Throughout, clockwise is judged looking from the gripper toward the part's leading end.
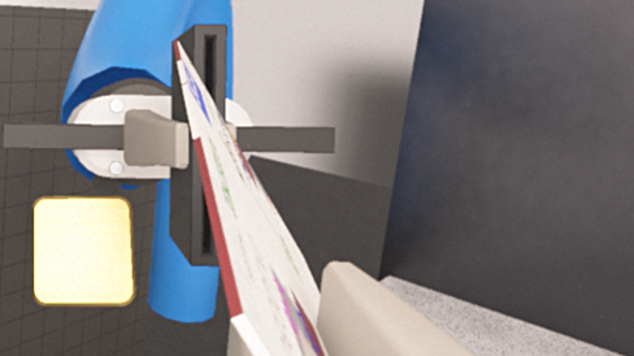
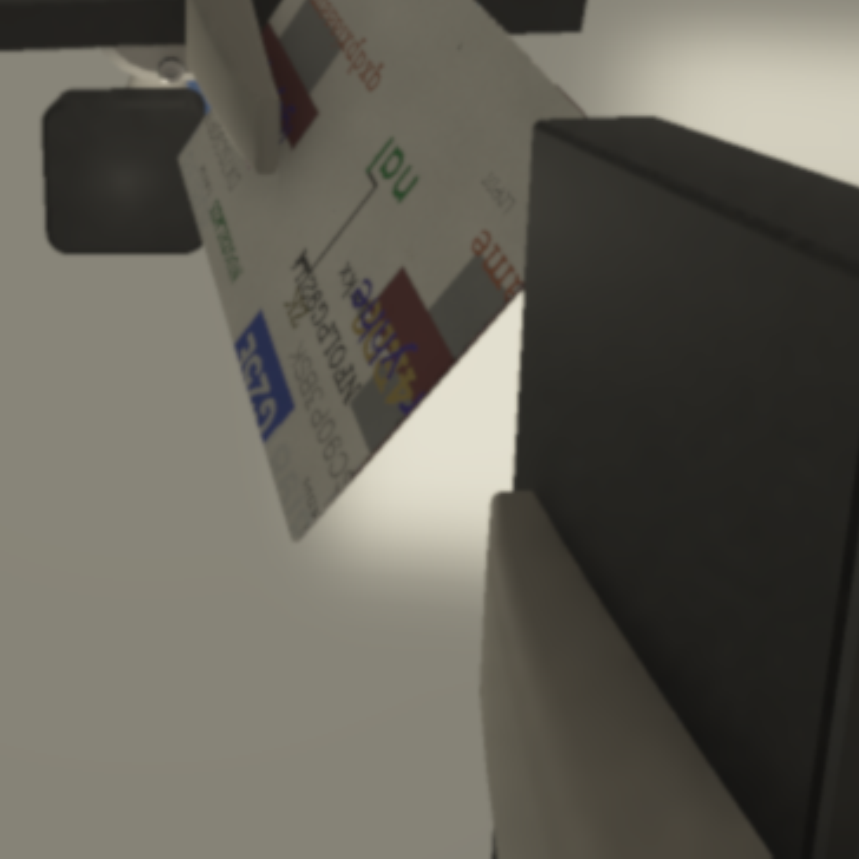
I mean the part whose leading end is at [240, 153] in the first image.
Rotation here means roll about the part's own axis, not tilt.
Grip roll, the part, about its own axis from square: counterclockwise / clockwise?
Counterclockwise
